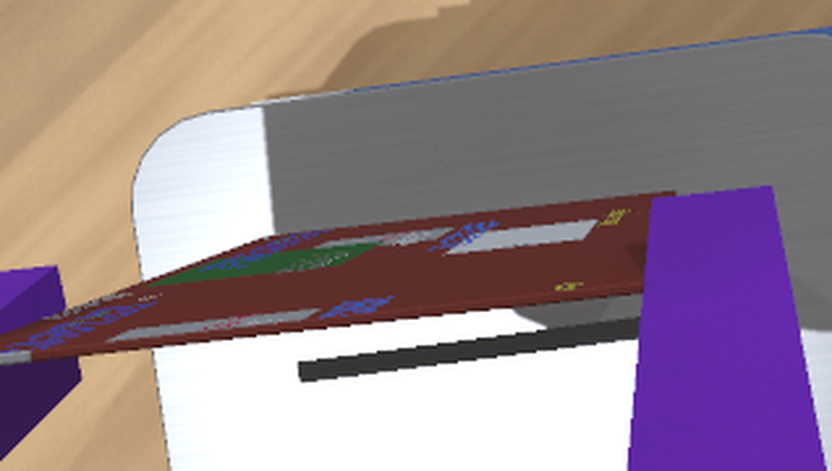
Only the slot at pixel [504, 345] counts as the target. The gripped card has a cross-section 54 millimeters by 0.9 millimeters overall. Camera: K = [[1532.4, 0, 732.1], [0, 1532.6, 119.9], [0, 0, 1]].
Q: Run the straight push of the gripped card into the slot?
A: No. Move the gripped card 4 mm right and 18 mm down in the image. Then guide it straight in.

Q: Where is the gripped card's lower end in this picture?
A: [471, 216]

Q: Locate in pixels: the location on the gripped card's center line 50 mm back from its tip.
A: [388, 265]

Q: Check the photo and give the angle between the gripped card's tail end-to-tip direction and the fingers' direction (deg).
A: 11.0 degrees

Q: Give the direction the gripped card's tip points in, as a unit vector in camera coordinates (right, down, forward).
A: [-0.01, -0.03, 1.00]

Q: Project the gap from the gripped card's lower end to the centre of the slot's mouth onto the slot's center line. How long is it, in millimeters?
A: Hard to tell from nearly end-on: roughly 0 to 9 mm. A look from the side would help.

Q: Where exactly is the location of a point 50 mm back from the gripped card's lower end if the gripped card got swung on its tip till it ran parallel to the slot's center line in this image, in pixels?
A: [387, 268]

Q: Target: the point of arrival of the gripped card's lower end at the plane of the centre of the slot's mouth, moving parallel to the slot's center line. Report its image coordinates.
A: [477, 212]

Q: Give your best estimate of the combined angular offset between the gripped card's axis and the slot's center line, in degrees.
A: 0.4 degrees
